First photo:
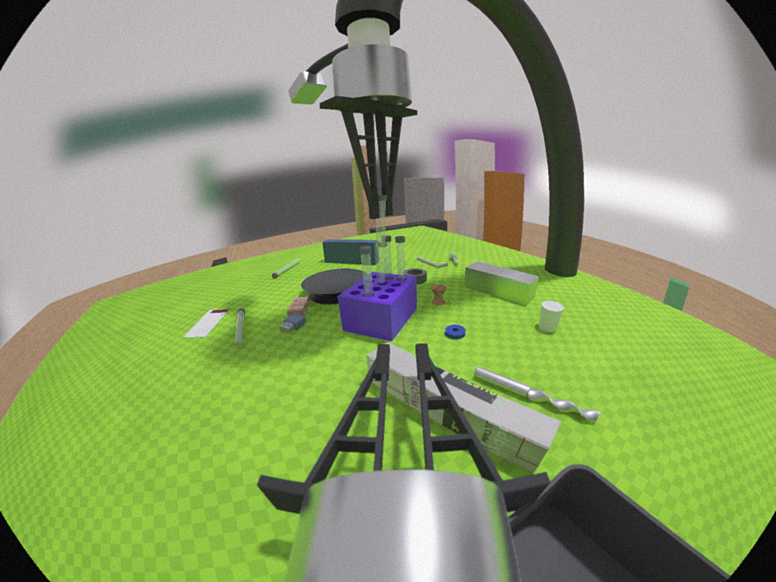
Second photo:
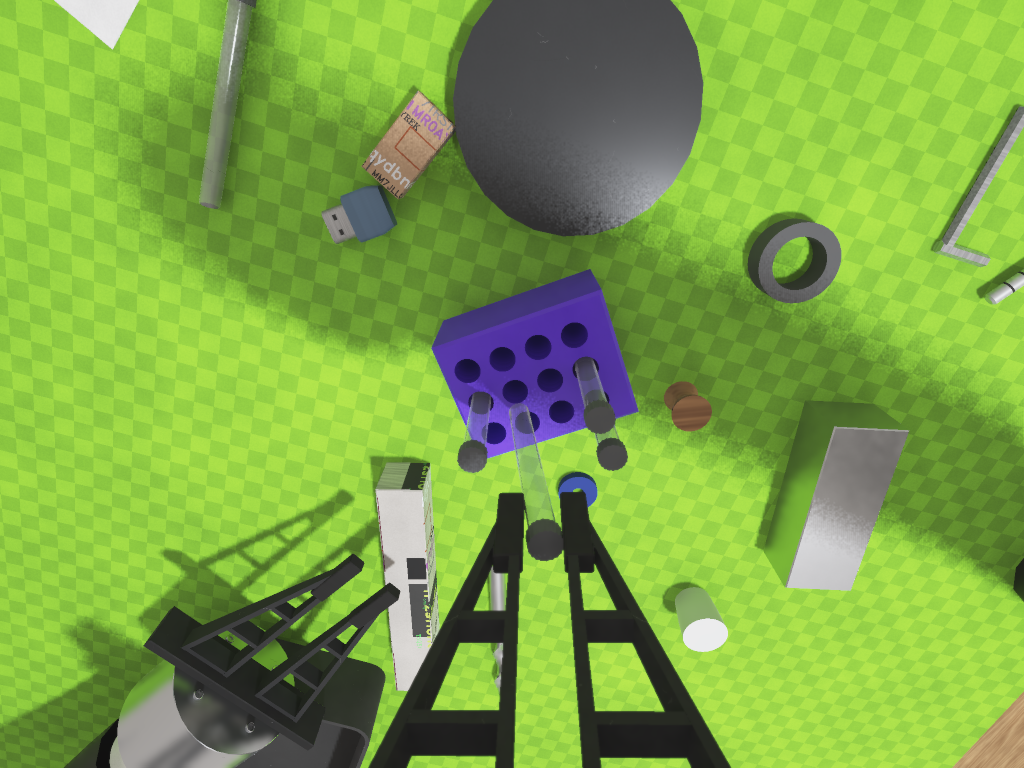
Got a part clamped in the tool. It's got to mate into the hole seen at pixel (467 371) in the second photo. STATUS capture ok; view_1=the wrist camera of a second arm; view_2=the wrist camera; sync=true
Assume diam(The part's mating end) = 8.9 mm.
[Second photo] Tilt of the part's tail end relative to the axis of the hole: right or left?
Right
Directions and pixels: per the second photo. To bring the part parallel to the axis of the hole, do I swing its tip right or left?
Right
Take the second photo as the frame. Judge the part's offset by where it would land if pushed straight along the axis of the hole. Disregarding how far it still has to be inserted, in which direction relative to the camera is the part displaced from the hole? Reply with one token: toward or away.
away
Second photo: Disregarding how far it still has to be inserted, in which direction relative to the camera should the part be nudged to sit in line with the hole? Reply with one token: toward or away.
toward
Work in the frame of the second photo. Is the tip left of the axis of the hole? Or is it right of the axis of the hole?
Right
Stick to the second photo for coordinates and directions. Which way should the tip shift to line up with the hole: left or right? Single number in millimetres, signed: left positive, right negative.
25
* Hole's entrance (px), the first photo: (355, 292)
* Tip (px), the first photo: (380, 282)
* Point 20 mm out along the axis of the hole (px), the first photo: (353, 275)
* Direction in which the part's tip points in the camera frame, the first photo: [-0.01, 0.94, 0.34]
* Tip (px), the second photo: (518, 411)
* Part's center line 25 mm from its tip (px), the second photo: (524, 438)
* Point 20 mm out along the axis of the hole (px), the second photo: (463, 389)
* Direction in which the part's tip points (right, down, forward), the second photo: [-0.08, -0.39, 0.92]
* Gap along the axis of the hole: 8 mm
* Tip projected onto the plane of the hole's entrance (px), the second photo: (518, 403)
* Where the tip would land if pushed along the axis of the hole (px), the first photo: (380, 289)
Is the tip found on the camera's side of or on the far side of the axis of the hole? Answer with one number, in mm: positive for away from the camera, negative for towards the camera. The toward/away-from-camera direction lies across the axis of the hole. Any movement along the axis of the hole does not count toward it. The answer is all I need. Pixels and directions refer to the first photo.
3
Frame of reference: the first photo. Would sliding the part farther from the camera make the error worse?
Yes
